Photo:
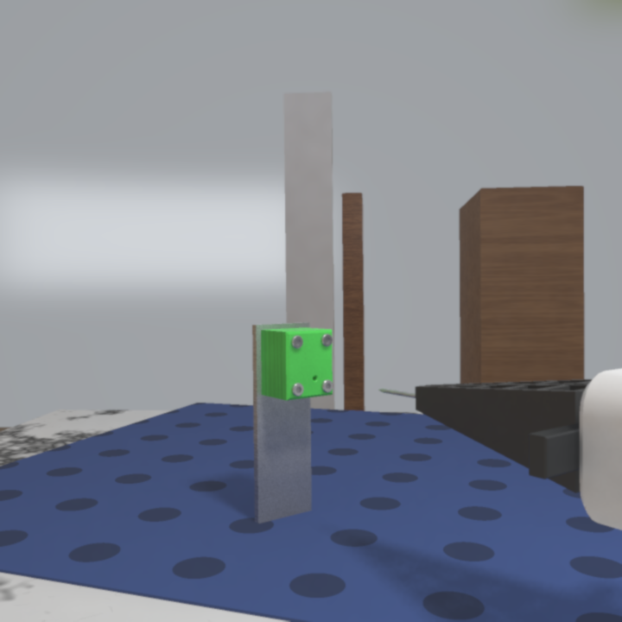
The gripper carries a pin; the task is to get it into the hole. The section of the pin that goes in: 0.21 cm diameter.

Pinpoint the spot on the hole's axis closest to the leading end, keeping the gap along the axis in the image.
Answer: (378, 389)
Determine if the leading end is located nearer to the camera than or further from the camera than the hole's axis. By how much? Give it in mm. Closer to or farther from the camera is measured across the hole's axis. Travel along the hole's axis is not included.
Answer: Nearer, 0.1 mm
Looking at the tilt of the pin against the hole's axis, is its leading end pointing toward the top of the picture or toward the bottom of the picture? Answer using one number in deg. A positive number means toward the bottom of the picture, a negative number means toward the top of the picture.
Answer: 0
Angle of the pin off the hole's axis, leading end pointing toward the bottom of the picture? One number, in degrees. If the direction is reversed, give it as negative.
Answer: 0
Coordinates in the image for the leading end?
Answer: (378, 389)
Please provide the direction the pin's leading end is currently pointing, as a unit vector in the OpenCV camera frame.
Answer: [-0.58, -0.01, 0.81]
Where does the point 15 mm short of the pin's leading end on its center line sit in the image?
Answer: (400, 393)
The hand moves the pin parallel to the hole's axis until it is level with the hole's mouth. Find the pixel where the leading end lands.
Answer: (315, 378)
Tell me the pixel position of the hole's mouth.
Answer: (315, 378)
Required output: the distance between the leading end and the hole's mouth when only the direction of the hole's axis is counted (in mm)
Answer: 50.8 mm
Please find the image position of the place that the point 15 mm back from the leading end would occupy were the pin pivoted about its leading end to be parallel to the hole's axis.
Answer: (400, 393)
